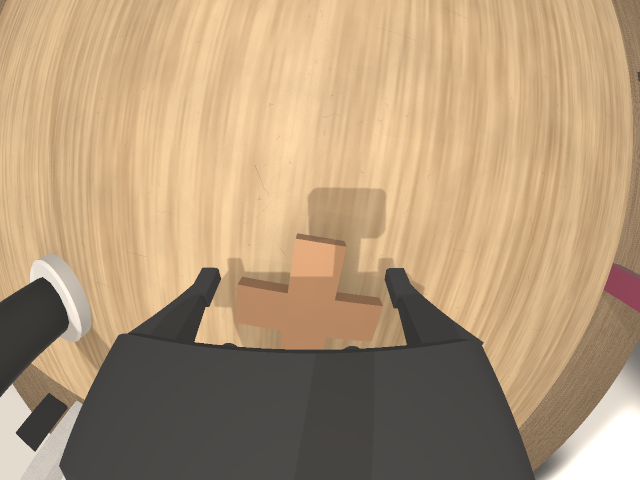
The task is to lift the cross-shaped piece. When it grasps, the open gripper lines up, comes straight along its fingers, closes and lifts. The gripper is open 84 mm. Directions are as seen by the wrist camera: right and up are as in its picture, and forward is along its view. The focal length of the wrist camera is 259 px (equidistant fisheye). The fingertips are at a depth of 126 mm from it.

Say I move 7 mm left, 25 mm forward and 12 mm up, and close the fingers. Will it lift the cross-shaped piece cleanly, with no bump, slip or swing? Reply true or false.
true
